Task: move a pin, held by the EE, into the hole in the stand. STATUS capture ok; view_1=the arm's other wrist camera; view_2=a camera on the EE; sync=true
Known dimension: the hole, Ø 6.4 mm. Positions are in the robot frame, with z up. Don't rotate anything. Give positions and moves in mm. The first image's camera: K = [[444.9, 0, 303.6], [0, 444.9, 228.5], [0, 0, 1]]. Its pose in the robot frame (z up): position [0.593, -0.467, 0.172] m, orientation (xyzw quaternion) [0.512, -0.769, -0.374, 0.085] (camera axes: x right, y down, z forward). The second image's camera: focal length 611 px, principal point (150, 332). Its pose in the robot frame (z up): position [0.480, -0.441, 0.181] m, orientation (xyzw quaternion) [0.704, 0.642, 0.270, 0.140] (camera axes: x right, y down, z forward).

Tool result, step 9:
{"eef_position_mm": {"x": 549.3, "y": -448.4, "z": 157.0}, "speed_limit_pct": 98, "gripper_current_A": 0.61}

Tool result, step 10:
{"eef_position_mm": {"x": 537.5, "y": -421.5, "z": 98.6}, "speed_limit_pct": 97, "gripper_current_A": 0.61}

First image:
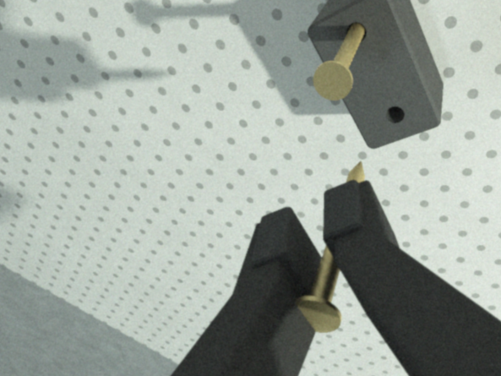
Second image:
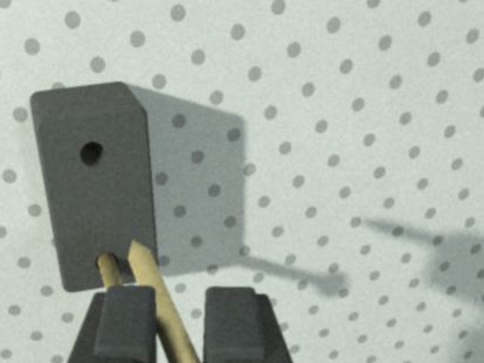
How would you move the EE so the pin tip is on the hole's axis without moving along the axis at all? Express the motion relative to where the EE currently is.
{"x": -6.9, "y": -3.3, "z": 0.0}
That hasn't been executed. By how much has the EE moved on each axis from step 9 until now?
{"x": -11.8, "y": 26.9, "z": -58.4}
